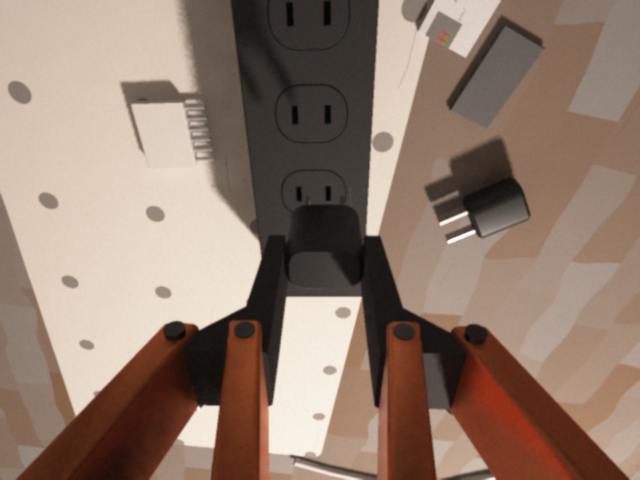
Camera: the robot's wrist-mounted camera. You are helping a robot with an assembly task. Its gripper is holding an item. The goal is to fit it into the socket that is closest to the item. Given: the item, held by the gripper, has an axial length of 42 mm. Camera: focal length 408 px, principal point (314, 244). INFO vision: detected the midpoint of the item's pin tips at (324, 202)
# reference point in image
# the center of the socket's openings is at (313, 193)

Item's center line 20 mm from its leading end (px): (324, 231)
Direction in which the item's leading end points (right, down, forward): [0.02, -0.56, 0.83]
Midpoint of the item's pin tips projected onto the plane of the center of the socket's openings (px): (324, 177)

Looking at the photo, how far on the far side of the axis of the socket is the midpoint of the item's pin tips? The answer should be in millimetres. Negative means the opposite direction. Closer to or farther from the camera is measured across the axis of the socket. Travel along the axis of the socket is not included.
-8.1

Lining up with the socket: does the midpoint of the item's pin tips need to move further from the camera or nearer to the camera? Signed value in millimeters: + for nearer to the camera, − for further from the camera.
-8.1

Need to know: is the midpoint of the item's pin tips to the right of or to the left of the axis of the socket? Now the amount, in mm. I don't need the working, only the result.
Right, 4.6 mm

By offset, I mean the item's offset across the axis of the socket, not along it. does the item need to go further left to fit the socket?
yes
